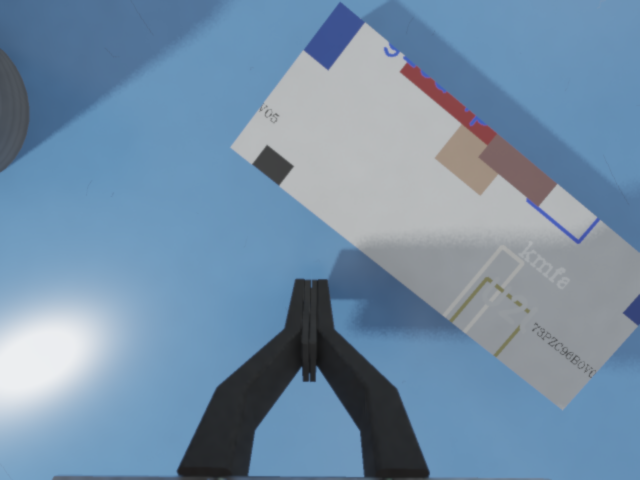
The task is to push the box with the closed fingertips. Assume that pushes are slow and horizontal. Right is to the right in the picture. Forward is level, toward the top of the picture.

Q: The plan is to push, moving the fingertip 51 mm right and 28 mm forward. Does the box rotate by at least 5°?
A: No
